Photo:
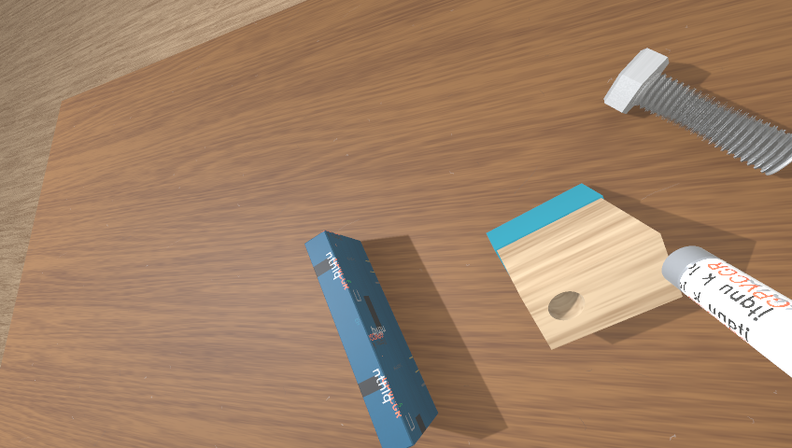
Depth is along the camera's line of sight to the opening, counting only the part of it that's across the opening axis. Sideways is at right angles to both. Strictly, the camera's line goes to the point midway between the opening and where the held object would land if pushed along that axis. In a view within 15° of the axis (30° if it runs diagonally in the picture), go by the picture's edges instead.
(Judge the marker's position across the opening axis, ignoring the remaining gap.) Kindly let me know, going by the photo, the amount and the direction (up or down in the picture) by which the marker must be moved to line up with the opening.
Down, 42 mm
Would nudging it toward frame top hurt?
Yes
